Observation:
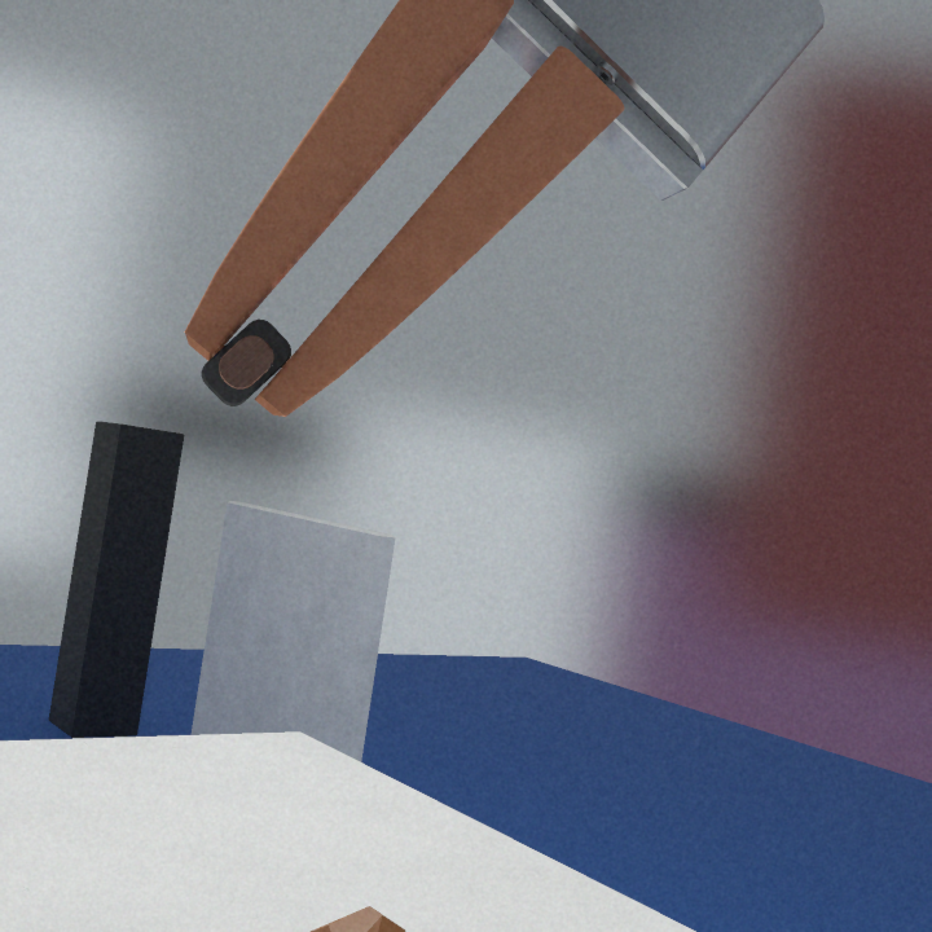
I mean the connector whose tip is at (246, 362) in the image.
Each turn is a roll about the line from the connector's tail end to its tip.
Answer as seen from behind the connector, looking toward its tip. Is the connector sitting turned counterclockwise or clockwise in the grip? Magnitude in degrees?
counterclockwise, 6°

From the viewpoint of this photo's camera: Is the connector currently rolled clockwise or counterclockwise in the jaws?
clockwise
